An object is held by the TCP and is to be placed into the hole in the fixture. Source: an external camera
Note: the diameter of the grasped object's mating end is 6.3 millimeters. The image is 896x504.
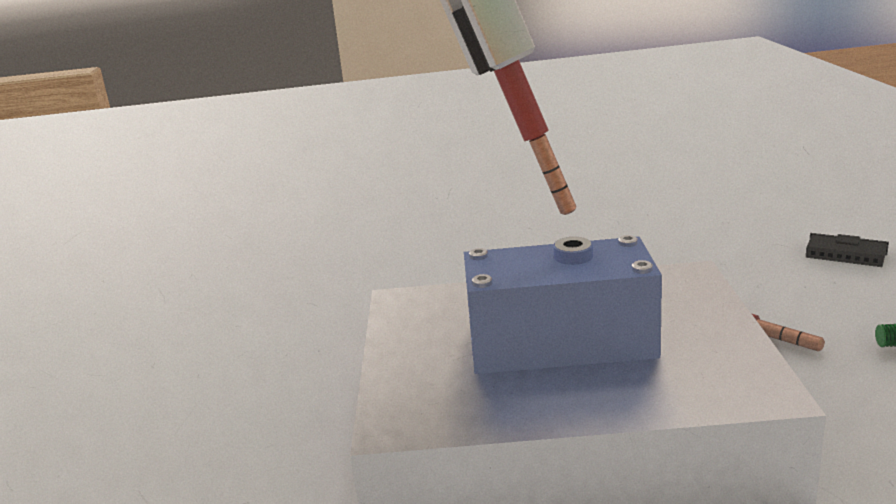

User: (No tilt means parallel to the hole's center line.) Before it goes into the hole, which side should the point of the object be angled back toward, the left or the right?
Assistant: It should be angled back toward the left.
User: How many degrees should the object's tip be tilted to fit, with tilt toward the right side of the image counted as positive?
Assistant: -20.7°
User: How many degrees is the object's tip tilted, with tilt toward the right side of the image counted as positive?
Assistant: 20.7°
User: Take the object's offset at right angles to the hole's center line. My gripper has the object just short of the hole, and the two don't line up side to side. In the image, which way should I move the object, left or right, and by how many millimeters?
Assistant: Right, 0.9 mm
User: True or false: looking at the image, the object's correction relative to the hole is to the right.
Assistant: True
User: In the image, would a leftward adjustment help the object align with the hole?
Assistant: No
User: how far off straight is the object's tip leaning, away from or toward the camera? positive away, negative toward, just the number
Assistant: -7.3°
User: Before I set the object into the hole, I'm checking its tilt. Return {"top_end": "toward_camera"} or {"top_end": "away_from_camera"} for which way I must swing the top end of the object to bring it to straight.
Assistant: {"top_end": "toward_camera"}
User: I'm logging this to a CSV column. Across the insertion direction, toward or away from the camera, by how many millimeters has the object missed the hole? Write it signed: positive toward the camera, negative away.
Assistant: -1.9
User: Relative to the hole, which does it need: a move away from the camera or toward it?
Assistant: toward
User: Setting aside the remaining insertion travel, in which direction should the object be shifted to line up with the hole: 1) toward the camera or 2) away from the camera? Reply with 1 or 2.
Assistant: 1
